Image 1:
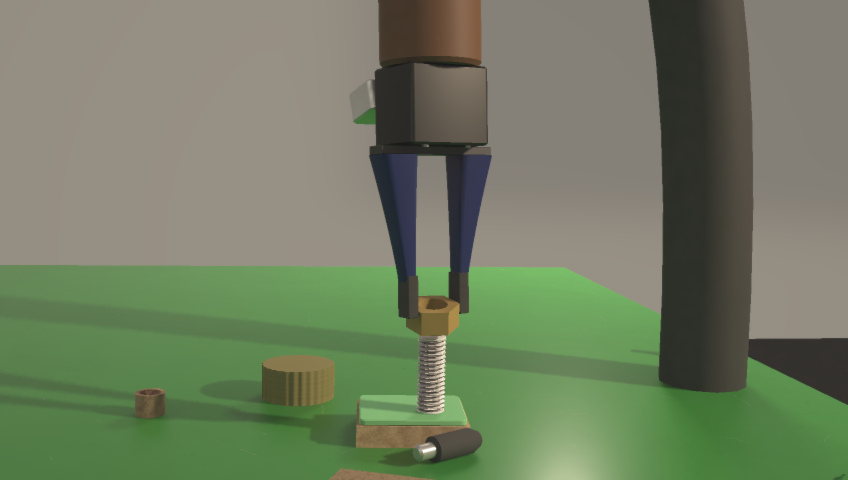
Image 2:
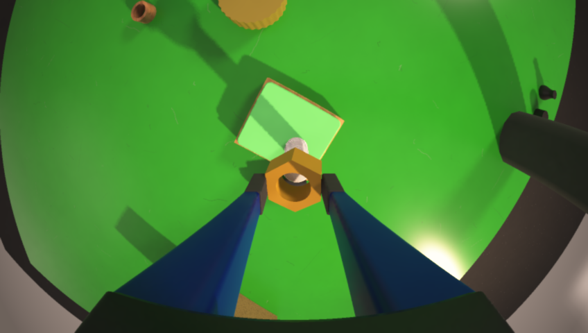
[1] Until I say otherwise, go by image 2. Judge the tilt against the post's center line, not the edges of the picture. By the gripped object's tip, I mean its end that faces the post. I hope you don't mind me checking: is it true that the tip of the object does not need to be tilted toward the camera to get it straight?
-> Yes

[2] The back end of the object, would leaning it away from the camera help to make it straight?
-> No

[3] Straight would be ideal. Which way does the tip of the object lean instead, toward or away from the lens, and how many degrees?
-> Toward the lens, 9.4°

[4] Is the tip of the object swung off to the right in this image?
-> Yes.

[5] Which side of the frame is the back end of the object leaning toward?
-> Left

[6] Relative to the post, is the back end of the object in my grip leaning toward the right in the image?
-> No
